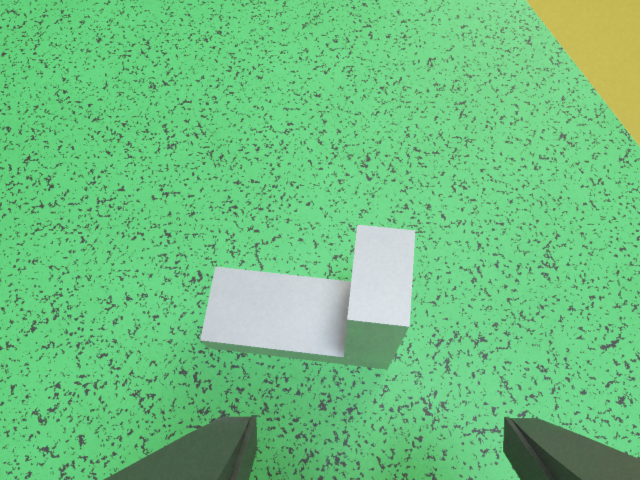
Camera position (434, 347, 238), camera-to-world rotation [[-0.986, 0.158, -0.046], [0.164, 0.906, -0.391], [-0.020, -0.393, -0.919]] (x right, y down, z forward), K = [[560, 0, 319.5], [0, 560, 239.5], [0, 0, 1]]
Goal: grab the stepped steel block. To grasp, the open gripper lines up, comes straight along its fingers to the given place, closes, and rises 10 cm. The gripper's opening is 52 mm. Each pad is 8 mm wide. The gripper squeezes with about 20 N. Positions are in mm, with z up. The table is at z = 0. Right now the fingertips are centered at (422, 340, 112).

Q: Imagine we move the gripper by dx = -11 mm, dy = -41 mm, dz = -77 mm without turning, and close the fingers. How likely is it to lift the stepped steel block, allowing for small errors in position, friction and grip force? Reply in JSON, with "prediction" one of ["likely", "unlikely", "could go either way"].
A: {"prediction": "likely"}
